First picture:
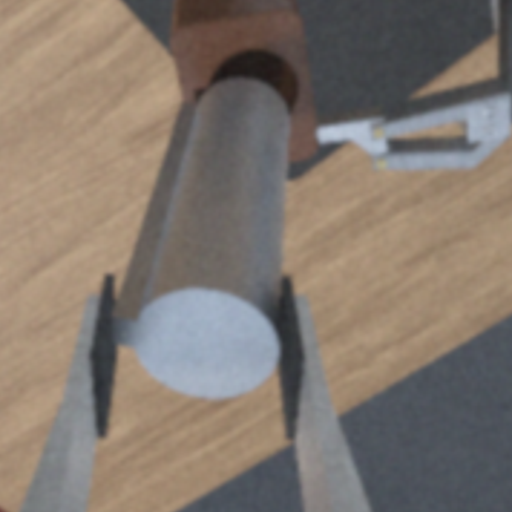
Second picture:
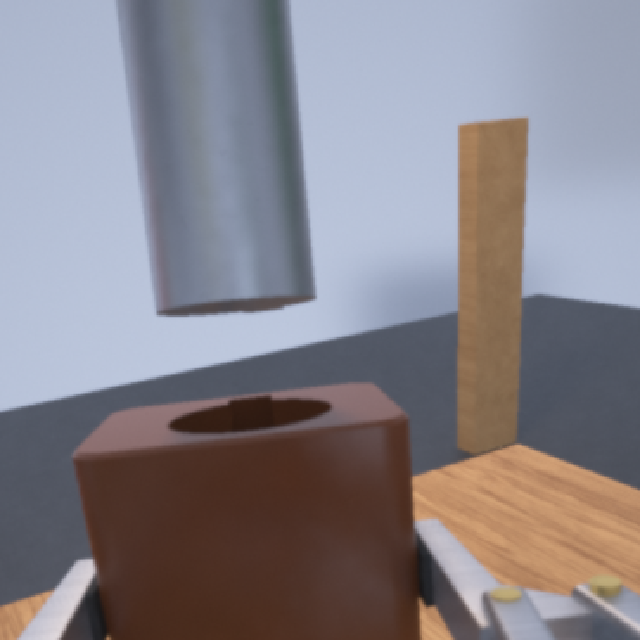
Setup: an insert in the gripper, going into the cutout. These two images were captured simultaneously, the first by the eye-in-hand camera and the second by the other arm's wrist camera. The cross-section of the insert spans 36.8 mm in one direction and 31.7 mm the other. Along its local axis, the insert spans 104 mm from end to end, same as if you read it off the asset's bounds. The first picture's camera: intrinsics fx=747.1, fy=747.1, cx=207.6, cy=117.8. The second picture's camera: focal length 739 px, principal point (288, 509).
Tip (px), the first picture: (241, 120)
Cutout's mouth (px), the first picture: (253, 91)
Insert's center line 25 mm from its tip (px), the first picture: (235, 158)
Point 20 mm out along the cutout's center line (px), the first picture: (257, 116)
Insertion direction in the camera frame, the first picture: [-0.01, -0.46, 0.89]
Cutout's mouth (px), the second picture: (250, 414)
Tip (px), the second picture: (236, 306)
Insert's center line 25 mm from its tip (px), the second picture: (221, 172)
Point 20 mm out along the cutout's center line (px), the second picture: (237, 311)
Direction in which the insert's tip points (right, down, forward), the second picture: [0.10, 0.98, 0.19]
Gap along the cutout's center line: 20.7 mm
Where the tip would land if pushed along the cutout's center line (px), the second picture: (249, 409)
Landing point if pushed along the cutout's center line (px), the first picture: (239, 94)
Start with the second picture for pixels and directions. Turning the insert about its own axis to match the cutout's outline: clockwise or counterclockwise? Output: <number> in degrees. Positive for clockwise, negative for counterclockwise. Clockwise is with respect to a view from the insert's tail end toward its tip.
-16.4
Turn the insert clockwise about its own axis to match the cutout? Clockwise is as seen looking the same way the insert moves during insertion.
No
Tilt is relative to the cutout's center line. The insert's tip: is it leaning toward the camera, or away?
toward
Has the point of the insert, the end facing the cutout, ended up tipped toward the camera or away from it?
Toward the camera
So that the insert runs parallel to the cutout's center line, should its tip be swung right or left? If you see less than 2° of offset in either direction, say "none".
none
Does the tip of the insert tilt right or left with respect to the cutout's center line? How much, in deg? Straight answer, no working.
0.9° left
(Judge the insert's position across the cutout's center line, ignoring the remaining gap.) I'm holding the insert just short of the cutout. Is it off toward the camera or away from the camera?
It's off away from the camera.
